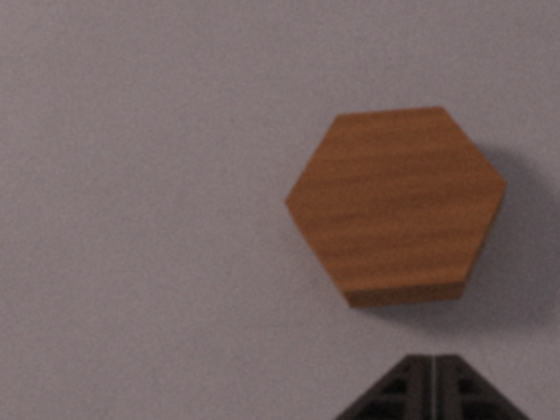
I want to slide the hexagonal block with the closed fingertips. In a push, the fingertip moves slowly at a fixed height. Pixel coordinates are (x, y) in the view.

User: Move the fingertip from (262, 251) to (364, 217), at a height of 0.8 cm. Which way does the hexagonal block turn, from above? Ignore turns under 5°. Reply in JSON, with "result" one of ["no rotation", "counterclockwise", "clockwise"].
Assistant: {"result": "no rotation"}

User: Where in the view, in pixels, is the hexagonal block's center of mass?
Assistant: (397, 204)

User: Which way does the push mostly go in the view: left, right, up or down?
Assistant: right
